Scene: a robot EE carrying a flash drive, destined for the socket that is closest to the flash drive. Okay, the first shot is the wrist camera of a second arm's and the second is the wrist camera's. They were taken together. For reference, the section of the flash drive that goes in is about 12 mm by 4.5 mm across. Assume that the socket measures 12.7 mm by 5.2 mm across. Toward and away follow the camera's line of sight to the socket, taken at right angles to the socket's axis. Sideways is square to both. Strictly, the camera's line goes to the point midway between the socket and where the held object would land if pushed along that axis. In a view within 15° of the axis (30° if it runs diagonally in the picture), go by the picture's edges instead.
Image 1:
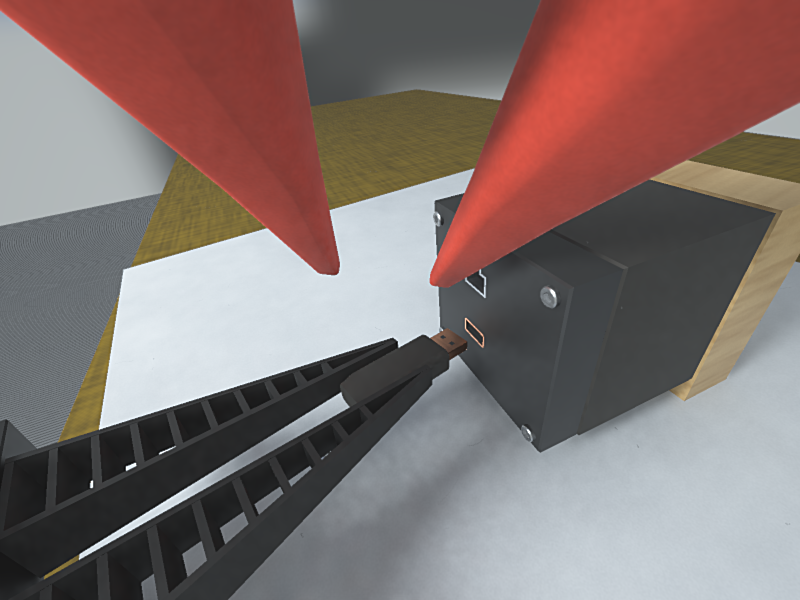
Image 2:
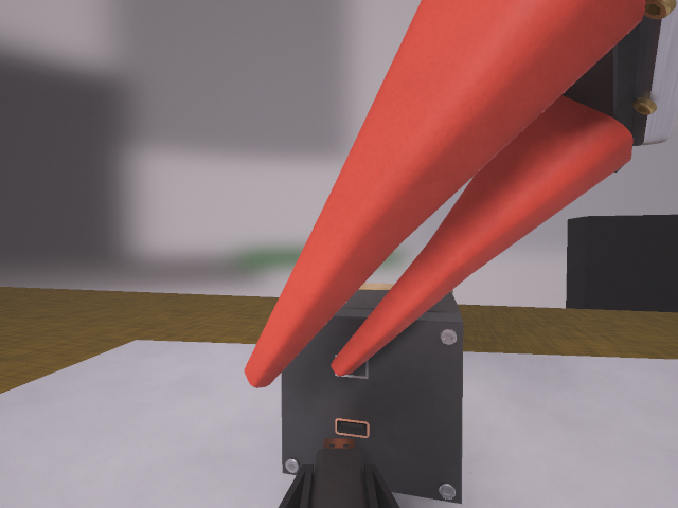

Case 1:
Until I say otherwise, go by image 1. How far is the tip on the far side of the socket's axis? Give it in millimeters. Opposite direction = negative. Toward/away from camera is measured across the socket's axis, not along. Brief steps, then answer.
Image 1: tip at (457,338), socket at (474,332)
Image 2: tip at (339,443), socket at (351,428)
Let g be the gap along the axis, d the offset away from image 1's camera, and s the offset downward in image 1
s ≈ -0.1 mm
In image 1 it looks 7.4 mm out along the axis: 0.91 g + 0.41 d = 7.4
In image 2 it looks 7.3 mm out along the axis: 0.51 g + 0.79 d + 0.34 s = 7.3
Solving: g = 5.6 mm, d = 5.7 mm
Answer: +5.7
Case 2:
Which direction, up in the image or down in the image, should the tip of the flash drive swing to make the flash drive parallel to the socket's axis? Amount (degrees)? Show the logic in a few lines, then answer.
Tip at (457,338)
50 mm back along its center line: (355,399)
If it were straight, that would be at (342,381)
The difference has a component of 20.7 px down in the image
At about 2.76 px/mm, that's 20.7 / 2.76 = 7.5 mm
Its back end leans asin(7.5 / 50) = 9° that way, so its tip points up in the image
Answer: 9 degrees down
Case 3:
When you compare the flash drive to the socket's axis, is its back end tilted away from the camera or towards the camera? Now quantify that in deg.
12 degrees towards
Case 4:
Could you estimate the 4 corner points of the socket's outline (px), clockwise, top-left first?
(465,318), (483,336), (482,346), (465,328)
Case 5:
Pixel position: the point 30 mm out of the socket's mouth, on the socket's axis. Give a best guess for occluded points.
(407,357)
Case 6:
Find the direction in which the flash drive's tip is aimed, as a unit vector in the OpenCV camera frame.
[0.79, -0.38, 0.47]
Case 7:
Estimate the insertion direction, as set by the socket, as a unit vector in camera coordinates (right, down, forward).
[0.92, -0.30, 0.27]
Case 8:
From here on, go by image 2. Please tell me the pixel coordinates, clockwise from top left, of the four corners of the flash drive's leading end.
(323,438), (354,438), (354,449), (323,449)
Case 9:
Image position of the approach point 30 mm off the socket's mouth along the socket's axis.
(332,475)
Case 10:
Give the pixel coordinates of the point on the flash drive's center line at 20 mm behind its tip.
(339,475)
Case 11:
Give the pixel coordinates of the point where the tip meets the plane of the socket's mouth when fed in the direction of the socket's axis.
(342,436)
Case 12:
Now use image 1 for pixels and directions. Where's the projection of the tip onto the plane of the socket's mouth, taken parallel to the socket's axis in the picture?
(468,334)
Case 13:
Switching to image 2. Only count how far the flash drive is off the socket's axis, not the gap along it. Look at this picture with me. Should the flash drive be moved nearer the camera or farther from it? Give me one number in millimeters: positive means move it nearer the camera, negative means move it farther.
+5.3 mm
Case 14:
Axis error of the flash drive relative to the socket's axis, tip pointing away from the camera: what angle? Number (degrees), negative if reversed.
+8
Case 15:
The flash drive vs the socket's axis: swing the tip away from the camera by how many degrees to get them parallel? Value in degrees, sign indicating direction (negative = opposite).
-8
